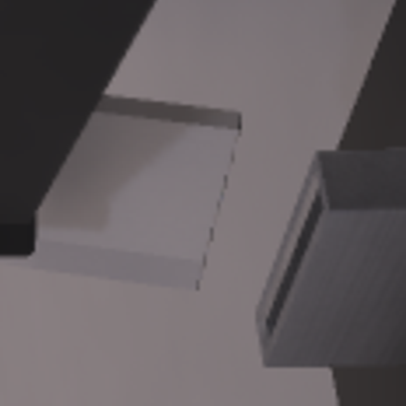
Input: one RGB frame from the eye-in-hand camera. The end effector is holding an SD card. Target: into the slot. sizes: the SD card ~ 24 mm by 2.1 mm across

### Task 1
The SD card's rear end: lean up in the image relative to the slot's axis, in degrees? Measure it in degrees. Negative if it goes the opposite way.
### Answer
+9

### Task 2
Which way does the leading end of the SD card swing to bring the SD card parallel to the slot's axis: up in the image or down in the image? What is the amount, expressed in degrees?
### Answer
Up, 9 degrees

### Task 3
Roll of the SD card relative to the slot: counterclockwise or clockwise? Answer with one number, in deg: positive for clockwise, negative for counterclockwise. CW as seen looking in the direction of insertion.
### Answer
-5

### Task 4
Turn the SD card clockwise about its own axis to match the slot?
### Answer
Yes

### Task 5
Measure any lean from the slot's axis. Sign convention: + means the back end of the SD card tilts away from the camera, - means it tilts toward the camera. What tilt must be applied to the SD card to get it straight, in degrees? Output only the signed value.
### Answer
-5

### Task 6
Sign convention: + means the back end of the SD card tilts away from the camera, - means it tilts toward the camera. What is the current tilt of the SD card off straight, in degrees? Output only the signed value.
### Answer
+5

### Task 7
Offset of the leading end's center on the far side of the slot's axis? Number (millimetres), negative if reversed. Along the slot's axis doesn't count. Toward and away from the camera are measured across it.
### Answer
+4.3

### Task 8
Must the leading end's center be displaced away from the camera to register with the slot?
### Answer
No

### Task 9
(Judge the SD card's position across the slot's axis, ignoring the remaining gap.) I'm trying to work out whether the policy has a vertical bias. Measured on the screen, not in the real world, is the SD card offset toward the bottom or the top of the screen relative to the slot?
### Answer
Top

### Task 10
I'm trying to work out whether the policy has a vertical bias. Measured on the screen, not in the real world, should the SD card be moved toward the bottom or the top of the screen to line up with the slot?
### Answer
Bottom

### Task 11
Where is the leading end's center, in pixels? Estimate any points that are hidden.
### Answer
(218,208)

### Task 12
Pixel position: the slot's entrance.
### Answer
(288,268)

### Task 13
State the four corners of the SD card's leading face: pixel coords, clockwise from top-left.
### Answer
(241,111), (241,130), (197,291), (198,273)

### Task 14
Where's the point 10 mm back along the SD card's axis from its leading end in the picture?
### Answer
(109,193)

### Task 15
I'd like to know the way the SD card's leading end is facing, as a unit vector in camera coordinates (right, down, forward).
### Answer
[0.99, 0.13, -0.08]

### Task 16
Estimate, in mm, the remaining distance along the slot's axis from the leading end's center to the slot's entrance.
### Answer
5.1 mm

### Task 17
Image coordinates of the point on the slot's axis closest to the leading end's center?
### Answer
(229,270)

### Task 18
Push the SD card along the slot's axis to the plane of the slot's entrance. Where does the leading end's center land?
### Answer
(274,206)
